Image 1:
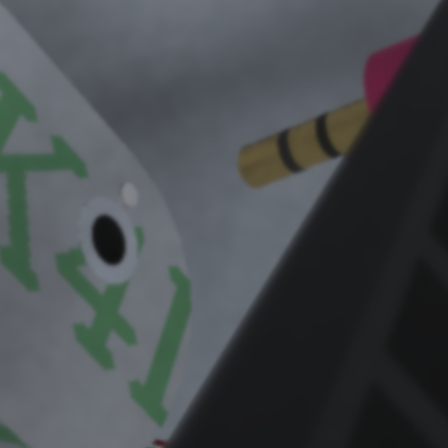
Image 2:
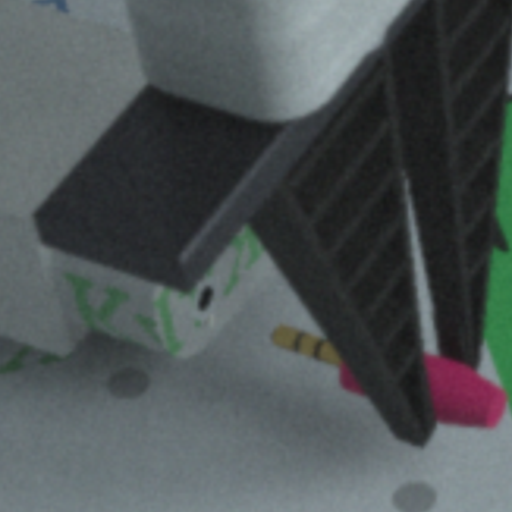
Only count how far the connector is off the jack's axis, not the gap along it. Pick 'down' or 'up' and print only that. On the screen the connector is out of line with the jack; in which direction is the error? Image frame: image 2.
down

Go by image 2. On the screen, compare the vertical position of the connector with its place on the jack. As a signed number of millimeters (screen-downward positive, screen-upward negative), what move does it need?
-1.6 mm

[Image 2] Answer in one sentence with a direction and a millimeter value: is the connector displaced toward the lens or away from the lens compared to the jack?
It is displaced 1.6 mm away from the lens.
